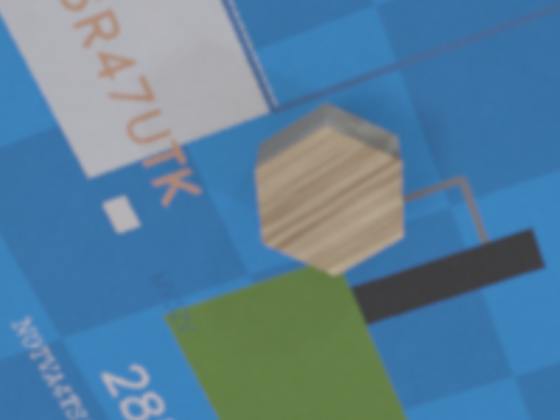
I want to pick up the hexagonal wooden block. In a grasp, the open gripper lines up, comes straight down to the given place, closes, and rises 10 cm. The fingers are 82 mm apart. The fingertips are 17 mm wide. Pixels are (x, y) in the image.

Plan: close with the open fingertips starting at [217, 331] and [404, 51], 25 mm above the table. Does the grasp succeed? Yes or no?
No
